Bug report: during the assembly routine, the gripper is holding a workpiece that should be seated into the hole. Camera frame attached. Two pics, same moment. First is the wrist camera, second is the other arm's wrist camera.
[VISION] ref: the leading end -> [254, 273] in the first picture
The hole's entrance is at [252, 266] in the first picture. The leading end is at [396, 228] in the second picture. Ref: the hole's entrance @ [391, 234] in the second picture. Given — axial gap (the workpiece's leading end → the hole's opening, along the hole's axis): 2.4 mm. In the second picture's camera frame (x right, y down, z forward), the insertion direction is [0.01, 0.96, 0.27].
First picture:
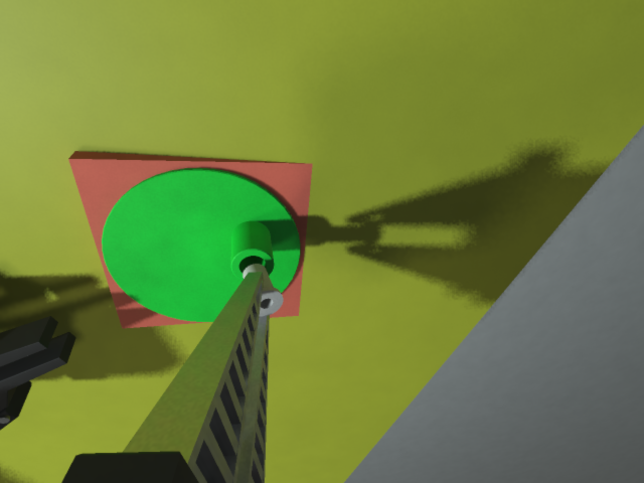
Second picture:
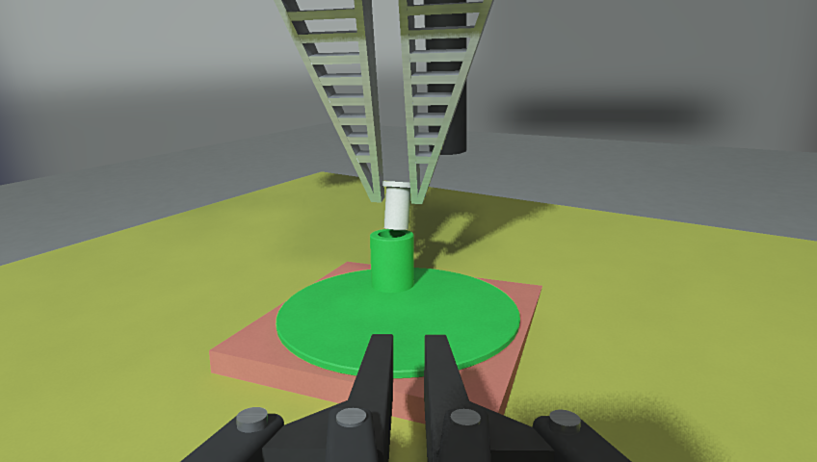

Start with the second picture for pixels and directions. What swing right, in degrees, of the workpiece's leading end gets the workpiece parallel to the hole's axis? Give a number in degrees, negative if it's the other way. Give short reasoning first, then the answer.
Leading end at [396, 228]
10 mm back along its center line: [397, 204]
If it were straight, that would be at [395, 205]
The difference has a component of 1.9 px right
At about 2.4 px/mm, that's 1.9 / 2.4 = 0.8 mm
Its back end leans asin(0.8 / 10) = 5° that way, so its leading end points left
Answer: 5
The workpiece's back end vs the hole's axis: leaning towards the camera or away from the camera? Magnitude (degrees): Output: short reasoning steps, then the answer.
Leading end at [396, 228]
10 mm back along its center line: [397, 204]
If it were straight, that would be at [395, 205]
The difference has a component of 1.0 px away from the camera
At about 0.52 px/mm, that's 1.0 / 0.52 = 1.9 mm
Its back end leans asin(1.9 / 10) = 11° that way, so its leading end points towards the camera
Answer: away, 11 deg
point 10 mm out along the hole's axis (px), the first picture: [253, 281]
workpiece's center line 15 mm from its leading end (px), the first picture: [263, 296]
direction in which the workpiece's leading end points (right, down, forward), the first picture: [-0.38, -0.55, 0.74]
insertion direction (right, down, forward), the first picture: [-0.19, -0.57, 0.80]
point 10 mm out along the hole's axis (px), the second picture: [391, 210]
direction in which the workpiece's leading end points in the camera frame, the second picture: [-0.06, 0.99, 0.08]
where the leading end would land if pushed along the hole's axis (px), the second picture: [396, 234]
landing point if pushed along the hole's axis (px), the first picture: [254, 269]
